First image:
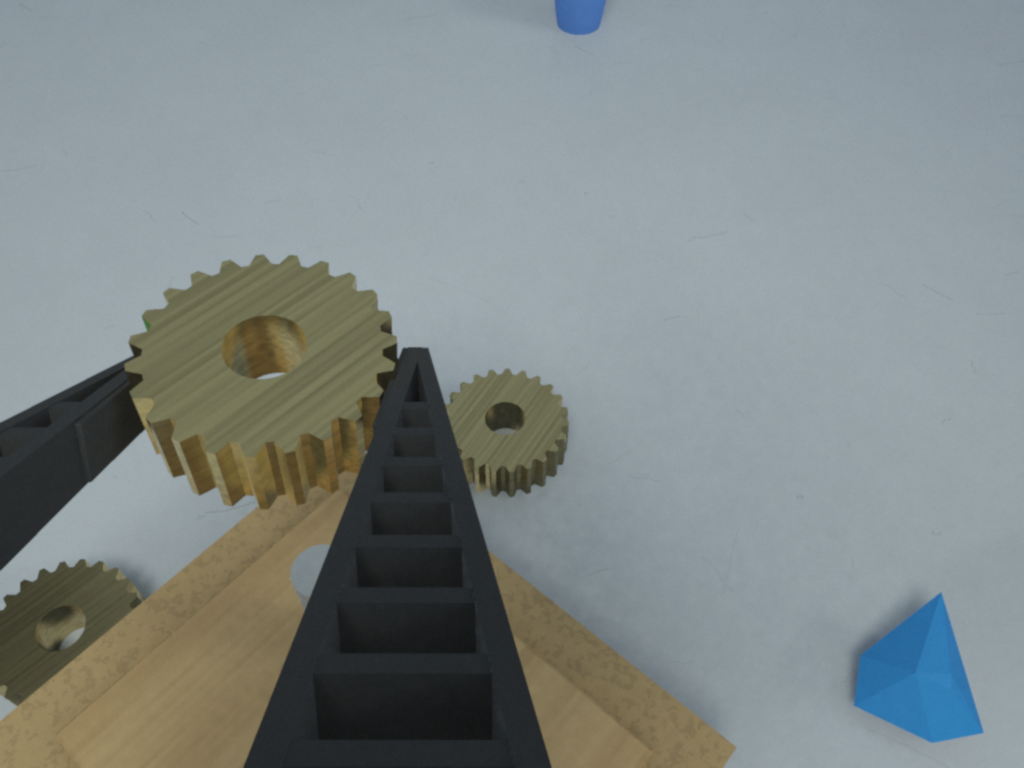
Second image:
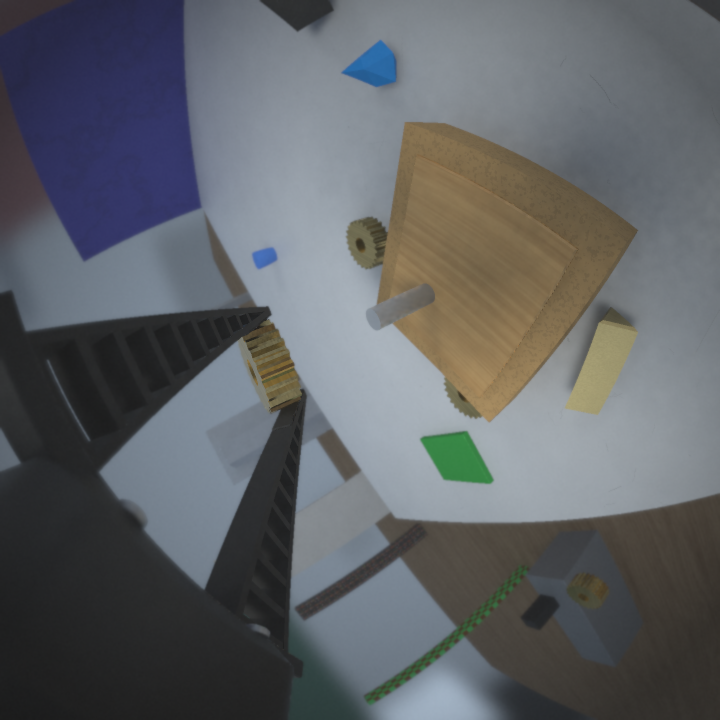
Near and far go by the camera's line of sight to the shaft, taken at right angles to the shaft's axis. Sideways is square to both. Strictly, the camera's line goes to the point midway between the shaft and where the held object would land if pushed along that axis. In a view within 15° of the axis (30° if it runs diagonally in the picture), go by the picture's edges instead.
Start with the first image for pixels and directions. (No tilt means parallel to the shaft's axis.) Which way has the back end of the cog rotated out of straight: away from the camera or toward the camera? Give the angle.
Toward the camera, 2°
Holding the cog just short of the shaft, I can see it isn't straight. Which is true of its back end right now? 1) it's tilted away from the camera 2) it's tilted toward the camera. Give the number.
2
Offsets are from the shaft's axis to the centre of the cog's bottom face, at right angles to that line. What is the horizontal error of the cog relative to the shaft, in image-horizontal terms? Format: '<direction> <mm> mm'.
right 3.3 mm
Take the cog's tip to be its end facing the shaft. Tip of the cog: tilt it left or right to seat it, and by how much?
Right by 4°
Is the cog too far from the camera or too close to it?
Too far from the camera, by 6.1 mm.
